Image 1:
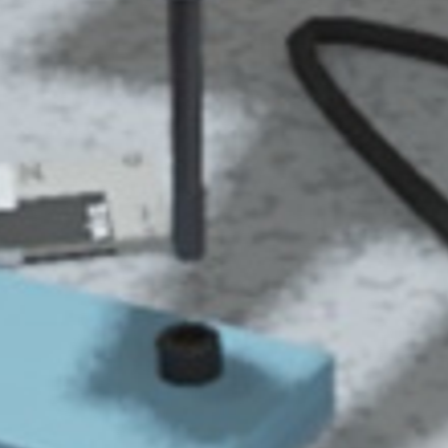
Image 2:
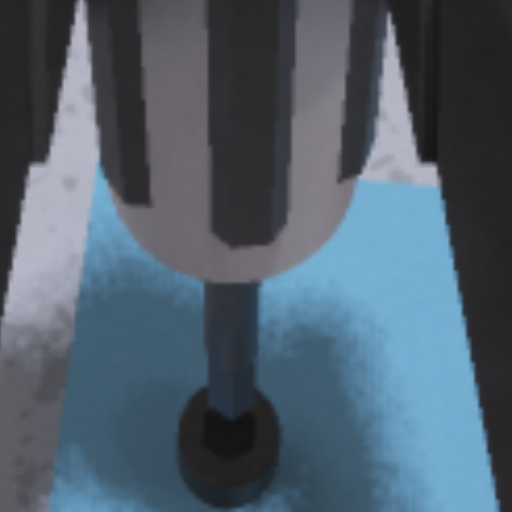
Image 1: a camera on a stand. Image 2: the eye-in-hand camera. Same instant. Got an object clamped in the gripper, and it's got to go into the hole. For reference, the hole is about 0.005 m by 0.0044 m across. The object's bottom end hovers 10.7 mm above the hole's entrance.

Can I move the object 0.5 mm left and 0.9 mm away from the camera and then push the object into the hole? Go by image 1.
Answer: No. That move goes the wrong way. Turn the object 5° clockwise, as seen from its tail end. Shift the object 0.5 mm left and 0.9 mm toward the camera. Then guide it straight in.
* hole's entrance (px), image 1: (188, 336)
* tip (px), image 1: (189, 257)
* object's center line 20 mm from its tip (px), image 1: (186, 111)
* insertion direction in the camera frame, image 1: [0.03, 0.91, 0.42]
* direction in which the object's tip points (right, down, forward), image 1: [0.00, 0.91, 0.42]
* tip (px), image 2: (232, 393)
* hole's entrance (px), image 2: (229, 430)
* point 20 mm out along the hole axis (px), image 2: (236, 331)
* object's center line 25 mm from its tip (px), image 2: (232, 256)
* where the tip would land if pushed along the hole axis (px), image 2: (228, 444)
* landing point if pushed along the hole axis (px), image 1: (192, 332)
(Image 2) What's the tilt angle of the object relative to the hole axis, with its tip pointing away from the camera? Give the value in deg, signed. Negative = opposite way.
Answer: 1
